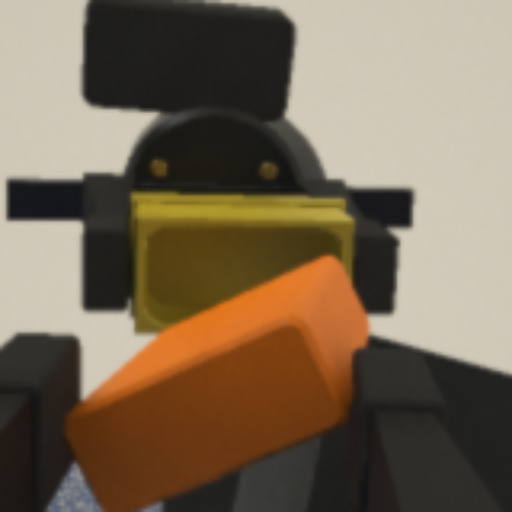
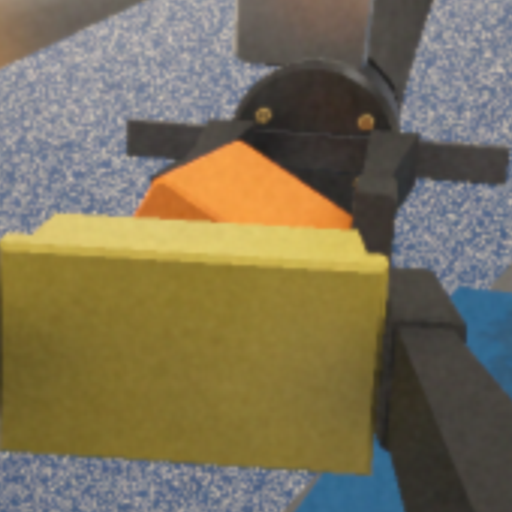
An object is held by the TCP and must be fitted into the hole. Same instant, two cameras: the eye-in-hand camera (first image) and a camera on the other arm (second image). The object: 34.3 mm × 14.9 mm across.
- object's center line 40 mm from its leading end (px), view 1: (210, 405)
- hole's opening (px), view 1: (244, 278)
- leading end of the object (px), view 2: (213, 259)

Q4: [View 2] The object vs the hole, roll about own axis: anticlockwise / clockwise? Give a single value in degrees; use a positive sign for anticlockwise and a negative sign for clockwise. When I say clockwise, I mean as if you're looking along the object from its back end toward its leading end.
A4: 29

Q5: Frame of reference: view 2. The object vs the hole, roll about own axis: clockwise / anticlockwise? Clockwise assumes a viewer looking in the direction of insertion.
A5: anticlockwise

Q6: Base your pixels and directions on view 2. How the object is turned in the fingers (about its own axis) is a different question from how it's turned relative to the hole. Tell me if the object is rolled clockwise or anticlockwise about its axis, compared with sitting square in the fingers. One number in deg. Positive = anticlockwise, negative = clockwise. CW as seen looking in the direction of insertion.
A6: 28
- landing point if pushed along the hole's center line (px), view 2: (199, 316)
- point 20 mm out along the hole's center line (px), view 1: (254, 302)

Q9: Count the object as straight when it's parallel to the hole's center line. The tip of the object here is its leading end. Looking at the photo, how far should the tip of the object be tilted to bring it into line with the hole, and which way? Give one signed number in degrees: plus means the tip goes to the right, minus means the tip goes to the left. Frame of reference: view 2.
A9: 15°

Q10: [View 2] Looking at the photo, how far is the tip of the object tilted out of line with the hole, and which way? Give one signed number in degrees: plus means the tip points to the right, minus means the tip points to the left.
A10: -15°
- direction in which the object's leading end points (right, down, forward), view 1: [0.17, -0.19, 0.97]
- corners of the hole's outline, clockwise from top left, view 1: (146, 227), (344, 231), (338, 327), (145, 325)

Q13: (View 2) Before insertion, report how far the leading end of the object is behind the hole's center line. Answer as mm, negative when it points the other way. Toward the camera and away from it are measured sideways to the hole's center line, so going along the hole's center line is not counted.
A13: 2.5
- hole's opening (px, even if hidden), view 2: (202, 301)

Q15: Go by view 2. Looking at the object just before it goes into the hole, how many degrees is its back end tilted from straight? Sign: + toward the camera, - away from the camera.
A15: +5°

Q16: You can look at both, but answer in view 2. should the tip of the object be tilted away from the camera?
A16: no
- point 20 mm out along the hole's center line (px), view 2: (211, 263)
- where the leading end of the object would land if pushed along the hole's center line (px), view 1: (246, 290)
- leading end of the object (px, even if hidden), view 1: (262, 333)
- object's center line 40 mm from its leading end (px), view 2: (272, 211)
